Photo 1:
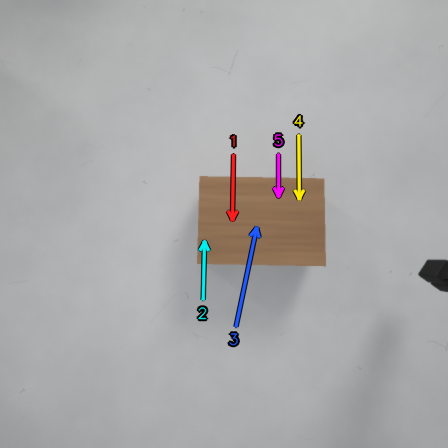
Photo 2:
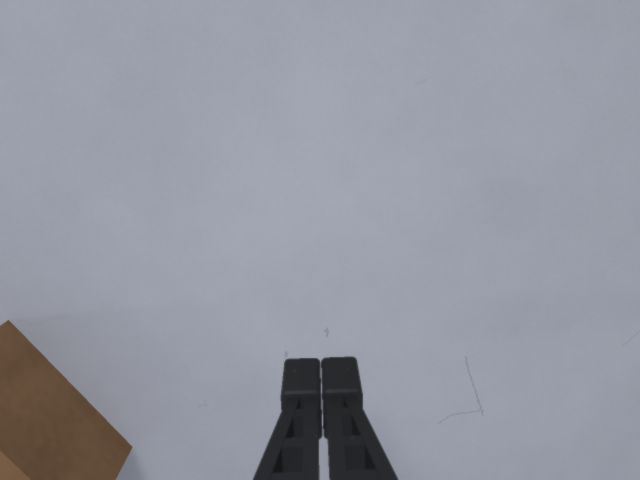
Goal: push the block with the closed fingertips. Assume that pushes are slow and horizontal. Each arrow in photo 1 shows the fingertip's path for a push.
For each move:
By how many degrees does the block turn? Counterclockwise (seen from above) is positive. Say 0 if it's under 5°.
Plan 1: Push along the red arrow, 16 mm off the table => 30
